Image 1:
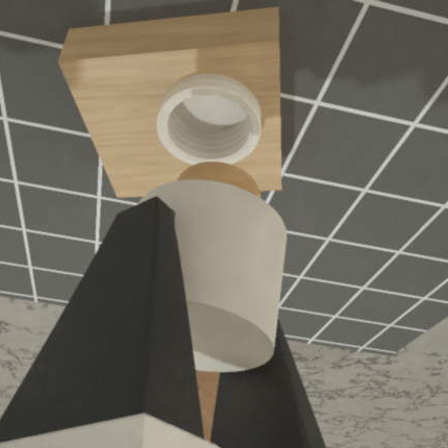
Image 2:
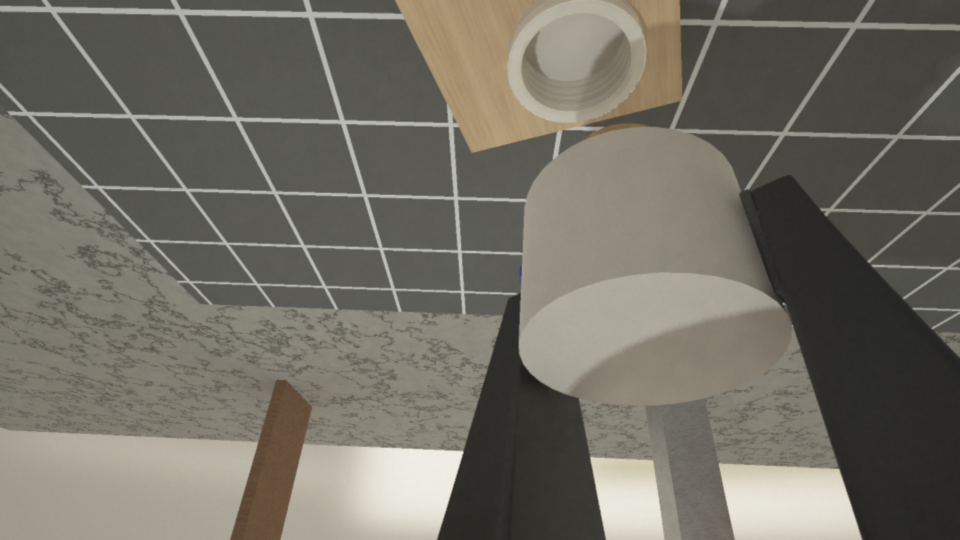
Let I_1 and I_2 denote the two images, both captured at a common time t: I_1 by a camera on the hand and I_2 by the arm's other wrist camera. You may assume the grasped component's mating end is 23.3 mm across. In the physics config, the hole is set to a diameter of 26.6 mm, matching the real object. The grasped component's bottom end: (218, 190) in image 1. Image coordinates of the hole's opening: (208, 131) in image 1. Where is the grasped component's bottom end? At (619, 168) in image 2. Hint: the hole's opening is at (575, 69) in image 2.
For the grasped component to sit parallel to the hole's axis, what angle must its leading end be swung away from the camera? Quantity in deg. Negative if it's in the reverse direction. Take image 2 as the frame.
-6
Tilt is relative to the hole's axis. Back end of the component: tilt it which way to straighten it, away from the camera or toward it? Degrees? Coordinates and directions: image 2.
Away from the camera, 6°
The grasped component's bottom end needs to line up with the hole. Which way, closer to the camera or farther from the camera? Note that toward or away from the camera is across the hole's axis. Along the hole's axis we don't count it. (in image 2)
Closer
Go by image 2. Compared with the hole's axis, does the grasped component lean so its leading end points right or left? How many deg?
Right, 1°
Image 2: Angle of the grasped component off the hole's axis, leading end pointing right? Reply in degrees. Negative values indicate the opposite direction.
1
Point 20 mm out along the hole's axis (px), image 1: (204, 178)
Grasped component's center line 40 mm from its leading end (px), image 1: (191, 320)
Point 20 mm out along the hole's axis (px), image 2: (581, 123)
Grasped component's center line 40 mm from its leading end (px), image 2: (642, 326)
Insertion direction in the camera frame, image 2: [0.05, -0.84, 0.55]
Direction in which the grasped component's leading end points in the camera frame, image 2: [0.09, -0.77, 0.63]
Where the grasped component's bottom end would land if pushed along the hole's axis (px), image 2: (605, 80)
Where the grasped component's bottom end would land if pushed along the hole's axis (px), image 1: (223, 114)
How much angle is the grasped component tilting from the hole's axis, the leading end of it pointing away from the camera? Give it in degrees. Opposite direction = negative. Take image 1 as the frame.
-1
